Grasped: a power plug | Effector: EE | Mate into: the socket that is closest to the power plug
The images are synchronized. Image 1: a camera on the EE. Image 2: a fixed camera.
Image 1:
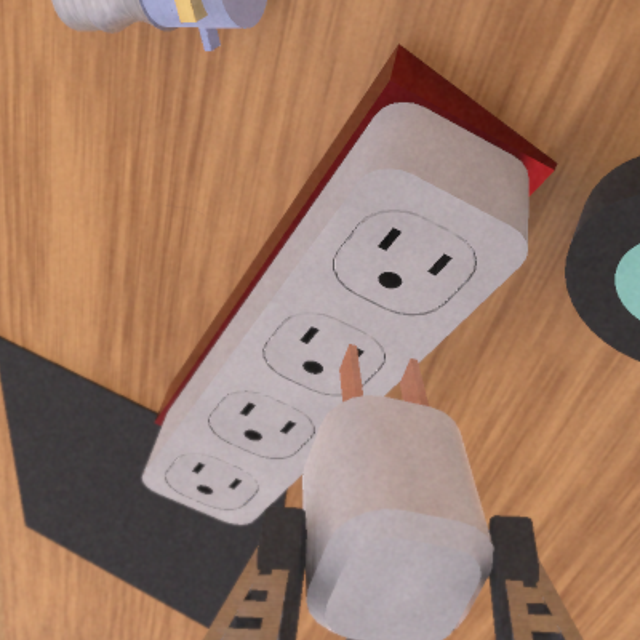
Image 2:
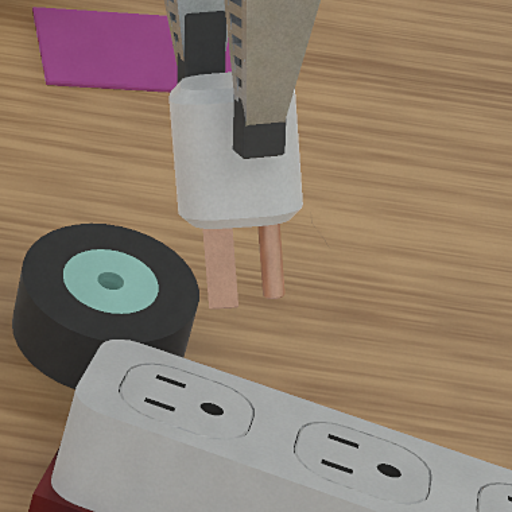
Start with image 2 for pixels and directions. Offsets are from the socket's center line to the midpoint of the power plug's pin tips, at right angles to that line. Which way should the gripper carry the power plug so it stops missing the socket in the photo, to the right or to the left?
It should carry it to the left.

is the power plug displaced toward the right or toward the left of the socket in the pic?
toward the right

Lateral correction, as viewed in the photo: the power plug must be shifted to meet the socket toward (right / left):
Left

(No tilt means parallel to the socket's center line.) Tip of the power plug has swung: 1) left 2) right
2

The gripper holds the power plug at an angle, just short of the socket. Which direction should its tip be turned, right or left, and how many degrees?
Left, 20 degrees

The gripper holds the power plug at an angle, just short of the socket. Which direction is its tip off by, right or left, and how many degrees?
Right, 20 degrees

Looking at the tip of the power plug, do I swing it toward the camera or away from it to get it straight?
Away

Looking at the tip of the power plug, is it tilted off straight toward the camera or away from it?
Toward
